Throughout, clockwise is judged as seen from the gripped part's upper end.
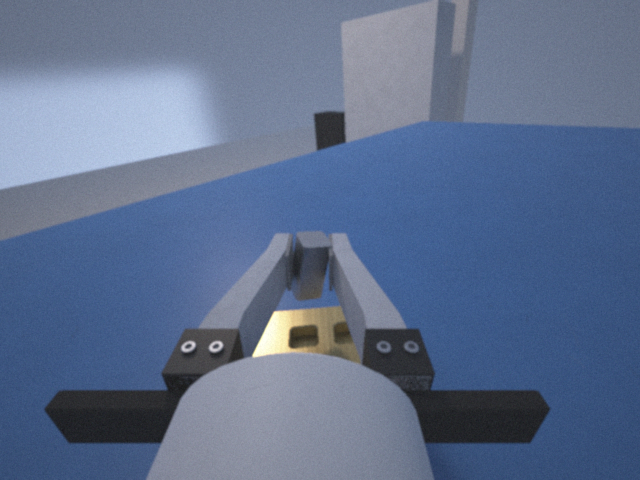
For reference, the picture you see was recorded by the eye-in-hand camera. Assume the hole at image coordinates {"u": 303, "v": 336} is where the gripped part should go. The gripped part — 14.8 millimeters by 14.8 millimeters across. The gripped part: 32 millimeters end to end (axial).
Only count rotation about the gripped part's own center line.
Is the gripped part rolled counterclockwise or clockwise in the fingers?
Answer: counterclockwise

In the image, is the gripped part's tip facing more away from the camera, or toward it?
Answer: away
